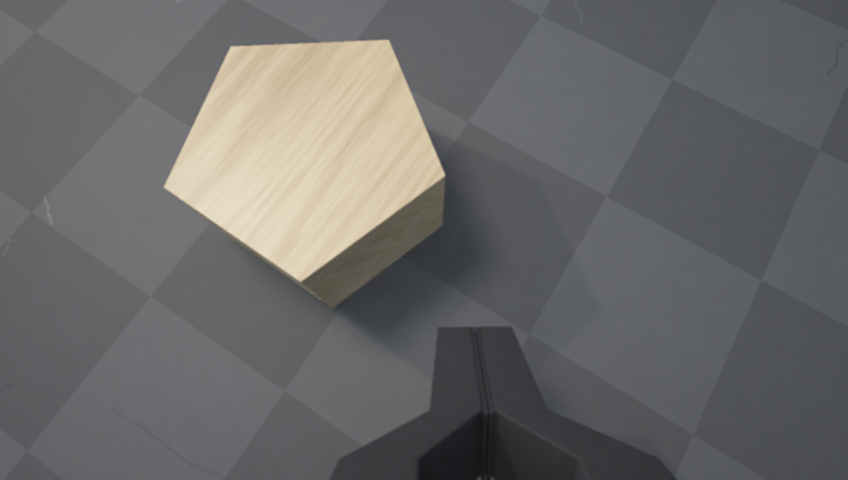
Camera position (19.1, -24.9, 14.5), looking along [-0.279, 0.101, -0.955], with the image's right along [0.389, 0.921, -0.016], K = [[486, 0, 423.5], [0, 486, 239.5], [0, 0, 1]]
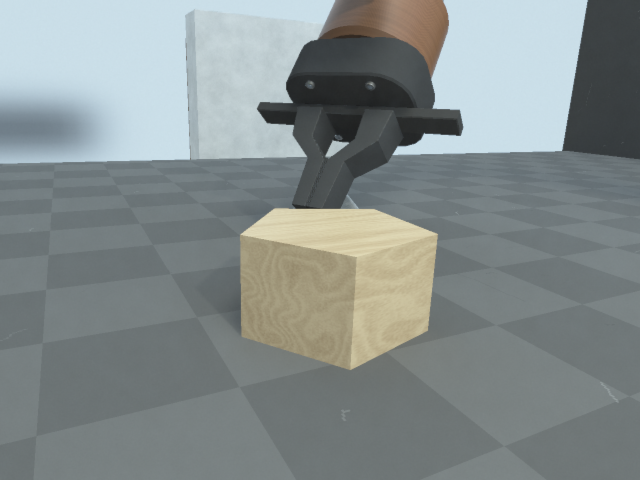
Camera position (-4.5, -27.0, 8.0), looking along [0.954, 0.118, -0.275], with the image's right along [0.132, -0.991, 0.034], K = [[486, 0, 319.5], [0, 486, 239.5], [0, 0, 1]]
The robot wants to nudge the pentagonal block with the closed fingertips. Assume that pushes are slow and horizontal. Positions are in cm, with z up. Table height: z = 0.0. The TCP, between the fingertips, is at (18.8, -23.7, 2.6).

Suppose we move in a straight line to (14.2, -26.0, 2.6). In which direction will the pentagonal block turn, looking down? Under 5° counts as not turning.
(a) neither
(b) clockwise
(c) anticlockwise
b

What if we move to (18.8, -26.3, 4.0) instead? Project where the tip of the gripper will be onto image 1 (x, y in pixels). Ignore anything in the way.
(363, 402)
